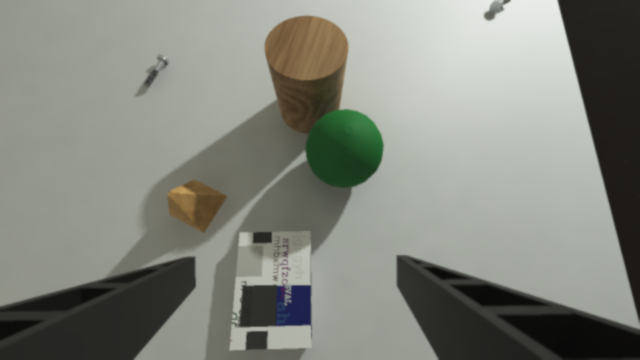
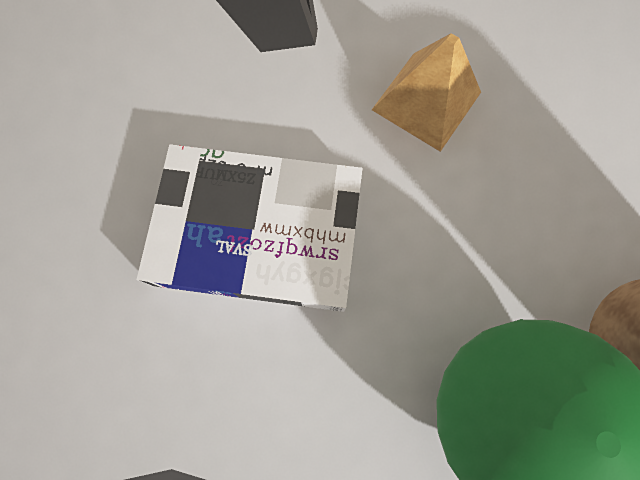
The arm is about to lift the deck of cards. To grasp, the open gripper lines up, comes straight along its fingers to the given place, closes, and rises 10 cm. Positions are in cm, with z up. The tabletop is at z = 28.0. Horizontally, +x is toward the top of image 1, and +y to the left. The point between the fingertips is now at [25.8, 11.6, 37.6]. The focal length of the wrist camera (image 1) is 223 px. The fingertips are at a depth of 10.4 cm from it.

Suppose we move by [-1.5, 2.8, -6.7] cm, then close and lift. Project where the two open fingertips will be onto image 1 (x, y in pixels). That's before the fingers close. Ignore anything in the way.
[201, 286] and [330, 285]

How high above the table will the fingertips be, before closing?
2.9 cm

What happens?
The fingers miss it, and close on air.
